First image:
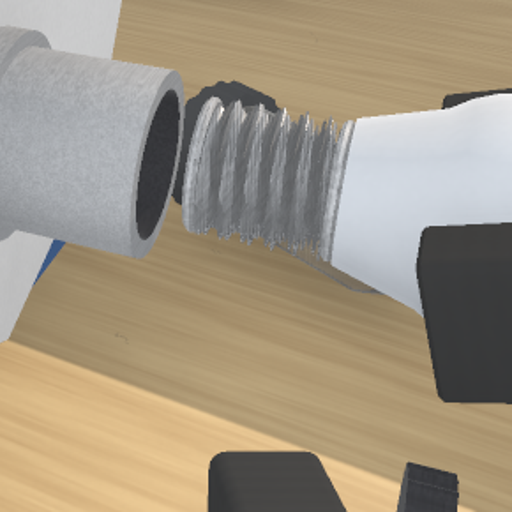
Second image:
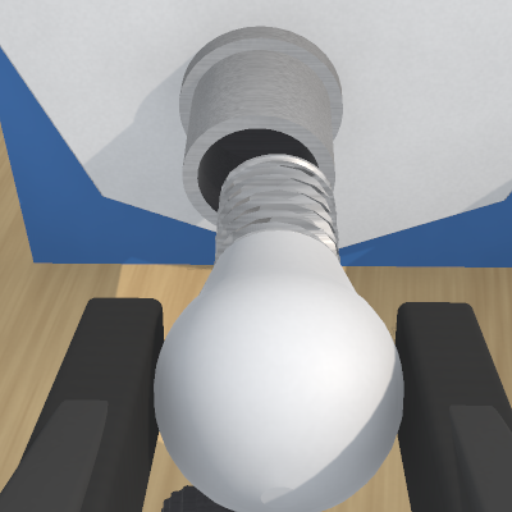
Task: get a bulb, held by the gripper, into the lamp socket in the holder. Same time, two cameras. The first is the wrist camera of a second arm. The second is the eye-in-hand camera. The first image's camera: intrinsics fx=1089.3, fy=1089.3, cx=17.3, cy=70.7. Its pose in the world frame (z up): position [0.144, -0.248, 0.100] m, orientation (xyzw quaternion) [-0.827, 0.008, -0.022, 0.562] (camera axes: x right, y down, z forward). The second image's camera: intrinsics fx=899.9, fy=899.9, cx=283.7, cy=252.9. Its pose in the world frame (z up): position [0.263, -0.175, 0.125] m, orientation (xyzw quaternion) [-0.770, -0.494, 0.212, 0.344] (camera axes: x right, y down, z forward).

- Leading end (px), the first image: (198, 163)
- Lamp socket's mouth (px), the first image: (158, 164)
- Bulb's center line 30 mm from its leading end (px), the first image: (466, 215)
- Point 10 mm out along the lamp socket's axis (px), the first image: (242, 181)
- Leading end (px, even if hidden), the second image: (276, 197)
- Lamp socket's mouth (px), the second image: (258, 179)
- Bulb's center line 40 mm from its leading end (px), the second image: (279, 422)
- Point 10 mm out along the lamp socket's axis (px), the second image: (257, 223)
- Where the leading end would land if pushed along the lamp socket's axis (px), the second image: (276, 180)
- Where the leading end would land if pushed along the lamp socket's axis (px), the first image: (164, 156)
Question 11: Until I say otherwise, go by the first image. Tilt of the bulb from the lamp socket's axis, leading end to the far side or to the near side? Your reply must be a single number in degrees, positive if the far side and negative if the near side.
-1
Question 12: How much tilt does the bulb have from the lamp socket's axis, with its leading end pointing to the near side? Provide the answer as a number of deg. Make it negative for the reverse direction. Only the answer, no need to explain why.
1
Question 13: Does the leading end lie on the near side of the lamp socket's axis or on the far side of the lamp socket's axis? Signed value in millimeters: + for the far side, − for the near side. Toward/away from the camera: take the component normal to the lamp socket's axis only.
2
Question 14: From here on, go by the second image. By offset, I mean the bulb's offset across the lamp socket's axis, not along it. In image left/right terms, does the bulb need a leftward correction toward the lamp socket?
Yes
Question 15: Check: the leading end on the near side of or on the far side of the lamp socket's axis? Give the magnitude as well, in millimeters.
0 mm
